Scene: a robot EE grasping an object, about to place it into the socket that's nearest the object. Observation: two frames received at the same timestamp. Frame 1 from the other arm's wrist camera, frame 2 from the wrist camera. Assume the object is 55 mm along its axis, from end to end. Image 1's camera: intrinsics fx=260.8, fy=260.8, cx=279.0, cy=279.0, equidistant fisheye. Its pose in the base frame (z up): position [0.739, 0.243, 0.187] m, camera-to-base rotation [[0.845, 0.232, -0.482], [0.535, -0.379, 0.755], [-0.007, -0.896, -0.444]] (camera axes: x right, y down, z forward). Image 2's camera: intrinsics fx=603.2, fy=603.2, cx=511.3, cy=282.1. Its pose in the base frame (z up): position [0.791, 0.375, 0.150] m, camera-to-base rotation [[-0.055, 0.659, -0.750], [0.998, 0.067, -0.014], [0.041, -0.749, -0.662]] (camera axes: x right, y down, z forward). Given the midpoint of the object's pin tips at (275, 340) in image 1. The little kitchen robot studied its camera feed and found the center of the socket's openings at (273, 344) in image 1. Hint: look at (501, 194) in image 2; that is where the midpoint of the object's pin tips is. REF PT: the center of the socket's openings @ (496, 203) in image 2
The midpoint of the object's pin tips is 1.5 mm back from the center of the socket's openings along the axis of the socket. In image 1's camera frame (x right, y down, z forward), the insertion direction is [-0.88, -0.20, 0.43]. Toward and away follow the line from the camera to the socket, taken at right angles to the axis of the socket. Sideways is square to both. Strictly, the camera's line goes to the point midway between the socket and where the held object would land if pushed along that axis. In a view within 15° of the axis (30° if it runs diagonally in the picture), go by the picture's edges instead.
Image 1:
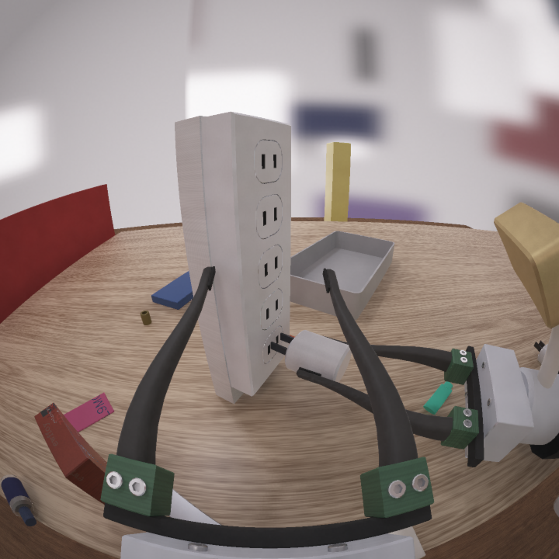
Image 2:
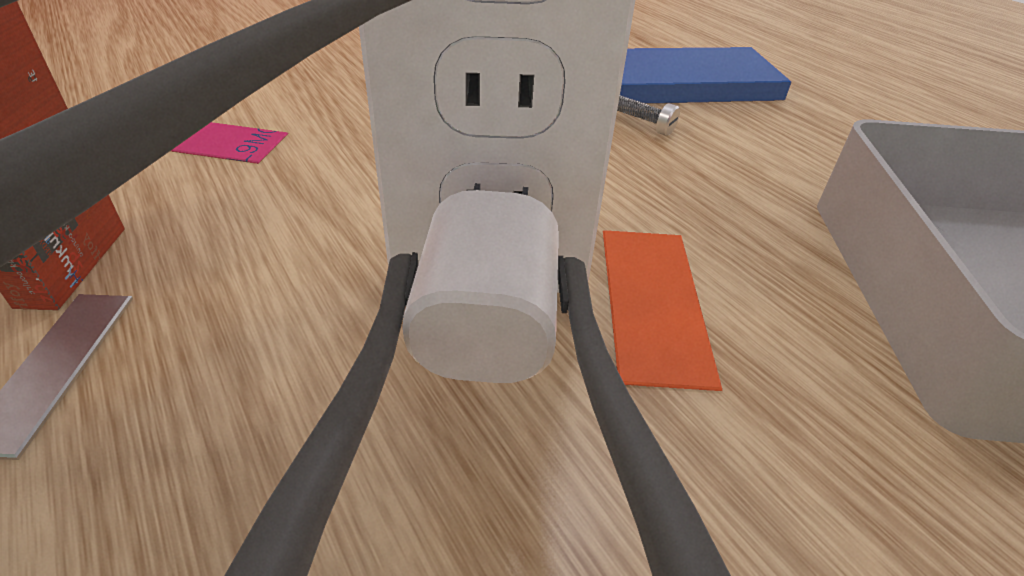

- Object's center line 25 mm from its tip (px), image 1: (305, 352)
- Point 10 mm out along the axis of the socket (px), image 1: (285, 348)
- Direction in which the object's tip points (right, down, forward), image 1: [-0.84, -0.24, 0.49]
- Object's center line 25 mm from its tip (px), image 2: (492, 252)
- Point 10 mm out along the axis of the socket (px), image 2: (496, 224)
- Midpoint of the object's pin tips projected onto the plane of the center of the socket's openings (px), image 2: (501, 191)
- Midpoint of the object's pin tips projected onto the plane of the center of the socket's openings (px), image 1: (274, 339)
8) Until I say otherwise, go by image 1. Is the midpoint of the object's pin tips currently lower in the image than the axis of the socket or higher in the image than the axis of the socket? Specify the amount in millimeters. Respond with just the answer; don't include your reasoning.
4 mm higher
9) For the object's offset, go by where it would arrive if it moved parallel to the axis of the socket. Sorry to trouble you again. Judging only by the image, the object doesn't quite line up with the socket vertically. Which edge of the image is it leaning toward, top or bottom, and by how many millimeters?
Top, 4 mm
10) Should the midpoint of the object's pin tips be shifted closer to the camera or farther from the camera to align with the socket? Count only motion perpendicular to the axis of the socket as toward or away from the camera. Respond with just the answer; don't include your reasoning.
Farther
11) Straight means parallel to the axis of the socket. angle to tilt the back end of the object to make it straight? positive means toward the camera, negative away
-3.6°
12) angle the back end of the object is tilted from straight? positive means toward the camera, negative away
+3.6°
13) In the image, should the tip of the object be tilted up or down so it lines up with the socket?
down
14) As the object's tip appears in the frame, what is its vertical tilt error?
Tip tilted up
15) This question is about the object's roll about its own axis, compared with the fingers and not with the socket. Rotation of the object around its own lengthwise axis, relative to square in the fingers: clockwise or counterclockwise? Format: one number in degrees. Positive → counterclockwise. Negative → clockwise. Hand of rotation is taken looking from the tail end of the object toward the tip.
0.0
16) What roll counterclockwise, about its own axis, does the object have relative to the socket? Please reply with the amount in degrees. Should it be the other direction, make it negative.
0.0
